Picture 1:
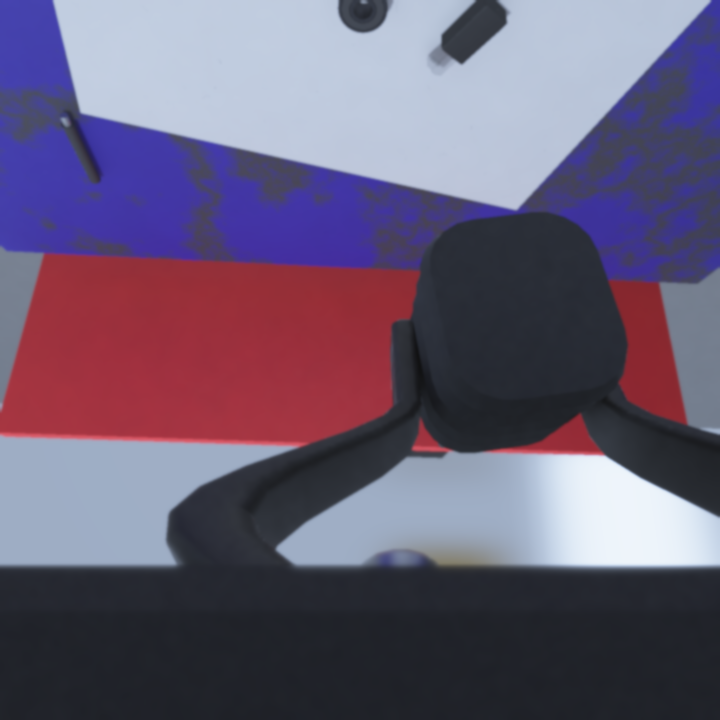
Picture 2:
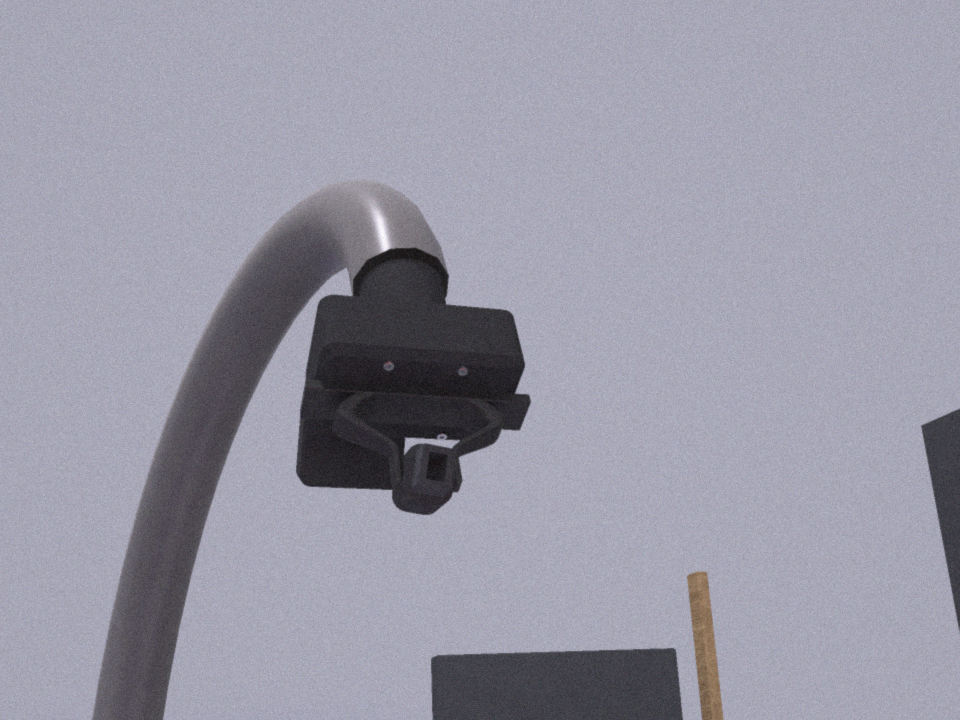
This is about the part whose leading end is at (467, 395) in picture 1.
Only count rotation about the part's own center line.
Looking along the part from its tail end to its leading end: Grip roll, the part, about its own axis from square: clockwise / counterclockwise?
Counterclockwise
